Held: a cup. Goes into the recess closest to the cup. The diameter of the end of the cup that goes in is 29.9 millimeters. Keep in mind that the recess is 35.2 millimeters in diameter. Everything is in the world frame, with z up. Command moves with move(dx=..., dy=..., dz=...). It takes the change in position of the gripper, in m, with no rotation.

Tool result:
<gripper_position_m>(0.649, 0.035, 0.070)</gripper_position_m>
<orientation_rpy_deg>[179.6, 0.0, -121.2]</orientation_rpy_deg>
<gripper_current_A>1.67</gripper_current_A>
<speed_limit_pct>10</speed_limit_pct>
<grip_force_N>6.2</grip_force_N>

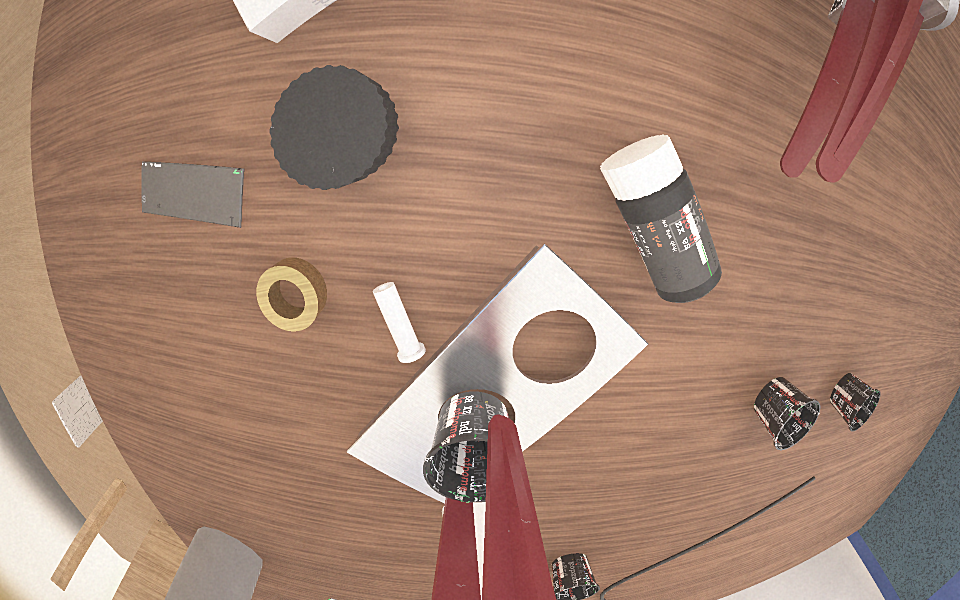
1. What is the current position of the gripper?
(0.649, 0.035, 0.070)
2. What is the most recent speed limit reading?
10%
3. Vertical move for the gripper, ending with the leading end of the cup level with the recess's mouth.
move(dx=0.000, dy=0.000, dz=-0.003)
